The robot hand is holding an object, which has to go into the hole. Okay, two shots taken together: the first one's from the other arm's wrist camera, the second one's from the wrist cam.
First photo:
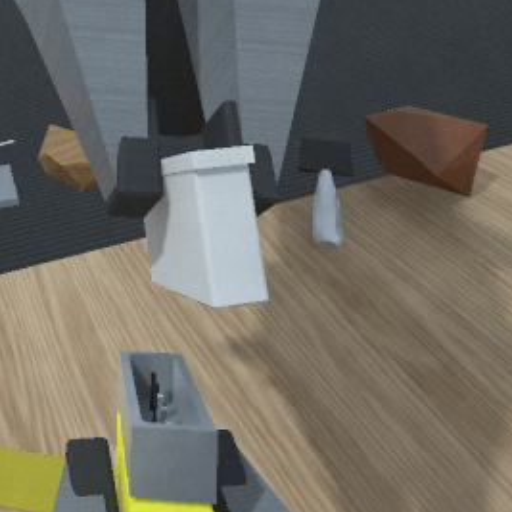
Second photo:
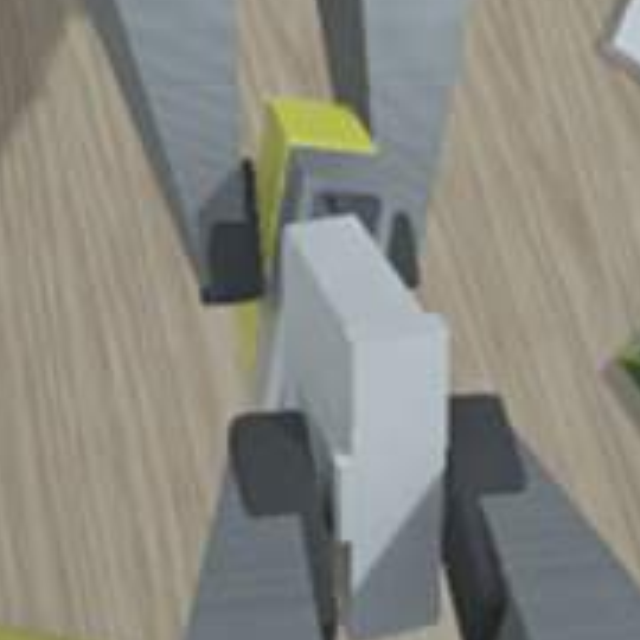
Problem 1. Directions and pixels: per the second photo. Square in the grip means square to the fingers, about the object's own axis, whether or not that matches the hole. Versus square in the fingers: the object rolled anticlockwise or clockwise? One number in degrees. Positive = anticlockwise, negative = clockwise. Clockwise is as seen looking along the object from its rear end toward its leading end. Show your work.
Across its leading end, its midline runs from (282, 349) to (354, 335)
Square in the fingers, that would run from (282, 349) to (354, 335)
So it's rolled about 0°
So: 0
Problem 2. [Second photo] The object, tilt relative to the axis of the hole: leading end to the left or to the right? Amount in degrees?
left, 6°
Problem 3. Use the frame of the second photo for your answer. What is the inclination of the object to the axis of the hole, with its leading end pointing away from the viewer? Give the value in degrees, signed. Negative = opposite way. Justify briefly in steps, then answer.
If it were straight, the object would be seen about 33° from end-on
It's seen about 41° from end-on
Its rear end leans 41 - 33 = 8° away from the viewer, so its leading end points toward the viewer
So: -8
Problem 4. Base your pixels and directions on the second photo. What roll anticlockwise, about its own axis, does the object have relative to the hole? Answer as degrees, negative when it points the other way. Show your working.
Across its leading end, its midline runs from (282, 349) to (354, 335)
Matched to the hole, that would run from (282, 342) to (354, 341)
So it's rolled about 11° anticlockwise
So: +11
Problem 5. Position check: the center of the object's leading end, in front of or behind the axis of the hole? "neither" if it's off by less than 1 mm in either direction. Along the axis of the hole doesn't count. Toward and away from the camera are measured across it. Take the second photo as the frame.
in front
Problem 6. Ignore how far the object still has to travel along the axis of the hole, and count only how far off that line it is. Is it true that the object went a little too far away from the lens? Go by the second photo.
No
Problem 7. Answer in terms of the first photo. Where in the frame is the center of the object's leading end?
(202, 291)
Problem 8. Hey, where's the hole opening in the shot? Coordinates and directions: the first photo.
(160, 384)
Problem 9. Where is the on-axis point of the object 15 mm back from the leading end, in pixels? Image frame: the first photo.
(186, 176)
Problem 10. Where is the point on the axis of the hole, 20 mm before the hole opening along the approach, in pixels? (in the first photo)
(164, 236)
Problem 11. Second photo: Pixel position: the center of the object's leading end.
(318, 342)
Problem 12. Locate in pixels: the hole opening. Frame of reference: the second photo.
(329, 307)
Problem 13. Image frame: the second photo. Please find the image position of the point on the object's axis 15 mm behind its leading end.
(385, 466)
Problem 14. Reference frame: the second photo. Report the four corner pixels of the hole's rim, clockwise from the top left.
(314, 188), (383, 195), (343, 422), (275, 417)
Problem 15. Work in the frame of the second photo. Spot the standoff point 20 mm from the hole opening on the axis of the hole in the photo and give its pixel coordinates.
(379, 434)
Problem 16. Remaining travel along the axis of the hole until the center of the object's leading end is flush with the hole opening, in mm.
13.7 mm
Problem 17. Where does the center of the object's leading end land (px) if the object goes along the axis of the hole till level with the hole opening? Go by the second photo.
(291, 265)
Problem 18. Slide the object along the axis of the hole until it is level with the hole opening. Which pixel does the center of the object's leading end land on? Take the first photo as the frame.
(199, 398)
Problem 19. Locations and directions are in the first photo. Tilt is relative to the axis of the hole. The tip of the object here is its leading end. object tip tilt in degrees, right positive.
9
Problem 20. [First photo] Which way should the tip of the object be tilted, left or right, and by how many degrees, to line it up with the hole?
Left, 9 degrees
